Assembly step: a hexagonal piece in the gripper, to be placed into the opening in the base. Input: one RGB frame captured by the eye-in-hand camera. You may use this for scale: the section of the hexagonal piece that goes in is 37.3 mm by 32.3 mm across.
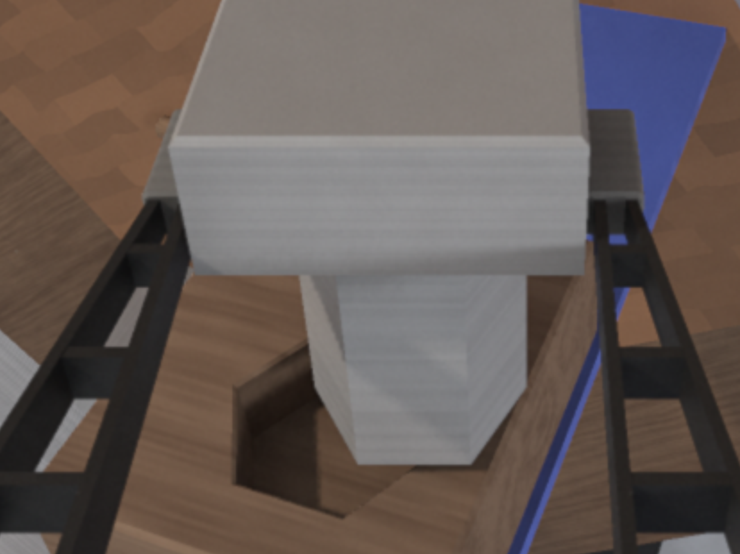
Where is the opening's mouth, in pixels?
(336, 414)
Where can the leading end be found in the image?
(420, 391)
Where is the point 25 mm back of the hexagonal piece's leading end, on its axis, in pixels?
(414, 291)
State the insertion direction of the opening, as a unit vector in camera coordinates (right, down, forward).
[0.05, 0.80, 0.60]
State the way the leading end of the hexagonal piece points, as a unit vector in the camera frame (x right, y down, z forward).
[0.00, 0.82, 0.58]
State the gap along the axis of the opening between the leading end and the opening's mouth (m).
0.0026 m
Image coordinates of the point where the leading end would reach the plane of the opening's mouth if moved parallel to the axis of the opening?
(422, 400)
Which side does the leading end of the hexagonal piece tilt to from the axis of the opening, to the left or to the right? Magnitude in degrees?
Left, 3.4°
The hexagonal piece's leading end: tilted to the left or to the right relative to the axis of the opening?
Left
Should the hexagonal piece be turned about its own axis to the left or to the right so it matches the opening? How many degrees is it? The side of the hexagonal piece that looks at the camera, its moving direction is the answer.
Left, 20.3°
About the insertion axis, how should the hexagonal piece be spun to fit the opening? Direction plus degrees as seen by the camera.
CW 20.3°
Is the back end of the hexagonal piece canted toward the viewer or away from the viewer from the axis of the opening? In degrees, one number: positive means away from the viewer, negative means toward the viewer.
+1.0
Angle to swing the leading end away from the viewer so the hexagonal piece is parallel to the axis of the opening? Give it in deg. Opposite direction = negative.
+1.0
